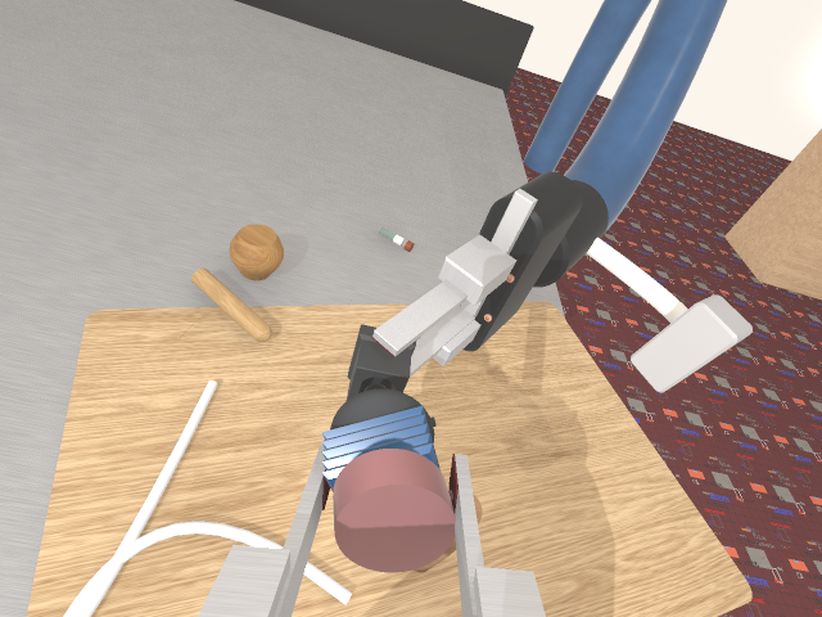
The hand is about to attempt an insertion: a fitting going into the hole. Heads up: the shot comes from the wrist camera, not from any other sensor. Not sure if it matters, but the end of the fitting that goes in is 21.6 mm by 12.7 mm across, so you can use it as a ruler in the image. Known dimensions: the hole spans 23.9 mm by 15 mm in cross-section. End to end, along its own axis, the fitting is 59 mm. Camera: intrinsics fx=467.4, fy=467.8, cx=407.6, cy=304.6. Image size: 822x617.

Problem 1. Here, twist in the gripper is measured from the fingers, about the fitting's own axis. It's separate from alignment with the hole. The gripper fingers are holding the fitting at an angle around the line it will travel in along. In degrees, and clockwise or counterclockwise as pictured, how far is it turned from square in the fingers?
15 degrees, counterclockwise
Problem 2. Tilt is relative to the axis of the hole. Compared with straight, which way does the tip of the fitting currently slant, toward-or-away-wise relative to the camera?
Away from the camera
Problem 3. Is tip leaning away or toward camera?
away
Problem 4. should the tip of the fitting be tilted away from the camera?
no
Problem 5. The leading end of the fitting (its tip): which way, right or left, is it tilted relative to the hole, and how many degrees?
Left, 12°
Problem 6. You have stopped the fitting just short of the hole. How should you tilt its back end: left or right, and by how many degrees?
Left, 12°
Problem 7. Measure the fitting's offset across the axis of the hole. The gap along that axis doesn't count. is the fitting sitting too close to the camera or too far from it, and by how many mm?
too close to the camera, 7 mm
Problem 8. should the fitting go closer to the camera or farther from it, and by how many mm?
farther from the camera, 7 mm
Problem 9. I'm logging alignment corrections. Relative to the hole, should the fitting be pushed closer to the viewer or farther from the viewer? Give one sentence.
It should be pushed farther from the viewer.
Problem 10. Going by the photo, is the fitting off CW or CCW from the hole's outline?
It's off 25° CCW.
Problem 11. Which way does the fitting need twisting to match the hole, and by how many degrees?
Clockwise, 25°
